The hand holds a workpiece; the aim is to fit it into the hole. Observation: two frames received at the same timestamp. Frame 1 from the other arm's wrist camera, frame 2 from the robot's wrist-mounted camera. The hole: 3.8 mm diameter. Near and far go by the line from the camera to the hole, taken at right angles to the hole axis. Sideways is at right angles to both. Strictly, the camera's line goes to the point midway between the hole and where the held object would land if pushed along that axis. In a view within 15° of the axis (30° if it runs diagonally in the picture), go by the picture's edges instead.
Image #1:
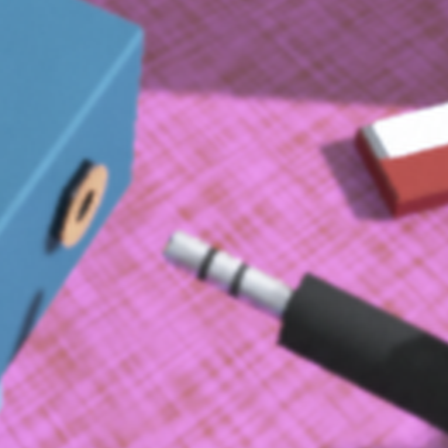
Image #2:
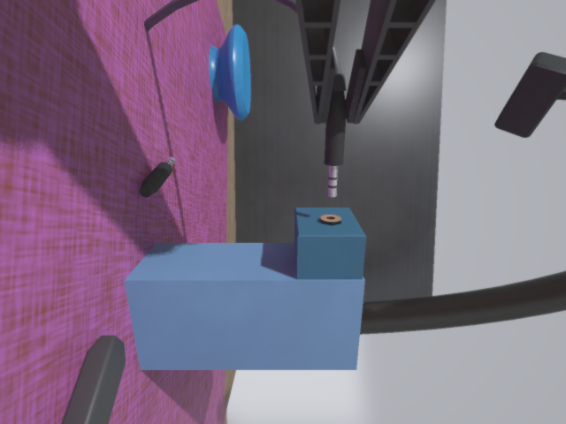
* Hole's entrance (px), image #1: (85, 206)
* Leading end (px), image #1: (168, 244)
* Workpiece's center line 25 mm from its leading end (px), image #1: (396, 361)
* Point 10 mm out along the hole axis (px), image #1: (169, 249)
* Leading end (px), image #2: (332, 197)
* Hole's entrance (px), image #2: (330, 218)
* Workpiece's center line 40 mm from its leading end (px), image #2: (337, 96)
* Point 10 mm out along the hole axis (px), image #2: (331, 195)
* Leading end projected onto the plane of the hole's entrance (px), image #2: (330, 218)
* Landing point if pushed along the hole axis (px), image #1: (87, 202)
